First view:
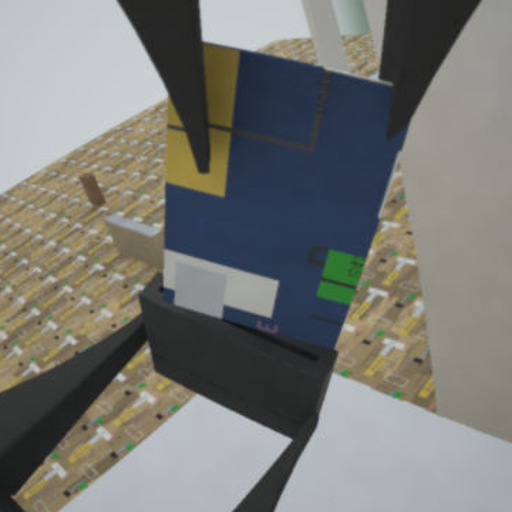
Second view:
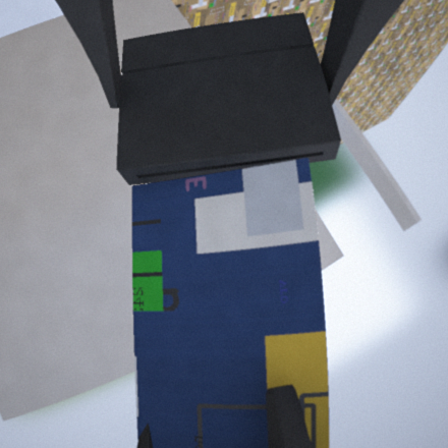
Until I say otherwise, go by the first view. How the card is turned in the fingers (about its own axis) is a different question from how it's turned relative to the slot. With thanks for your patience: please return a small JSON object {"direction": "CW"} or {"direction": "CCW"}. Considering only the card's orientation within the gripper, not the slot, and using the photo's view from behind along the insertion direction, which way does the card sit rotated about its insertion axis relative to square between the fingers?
{"direction": "CW"}

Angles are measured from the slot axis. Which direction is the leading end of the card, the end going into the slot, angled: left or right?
left

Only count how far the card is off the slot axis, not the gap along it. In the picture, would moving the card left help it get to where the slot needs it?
Yes

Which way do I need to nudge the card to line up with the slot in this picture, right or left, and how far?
Left, 4 mm

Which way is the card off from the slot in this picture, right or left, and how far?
Right, 4 mm

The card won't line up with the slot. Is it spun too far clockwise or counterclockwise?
It's spun 11.6° too far counterclockwise.

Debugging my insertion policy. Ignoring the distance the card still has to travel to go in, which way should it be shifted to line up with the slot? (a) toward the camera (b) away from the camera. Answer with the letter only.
b

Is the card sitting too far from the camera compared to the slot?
No

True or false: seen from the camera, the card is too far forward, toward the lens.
True

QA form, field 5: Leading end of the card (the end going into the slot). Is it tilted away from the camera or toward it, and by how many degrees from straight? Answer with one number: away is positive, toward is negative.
-5.7°
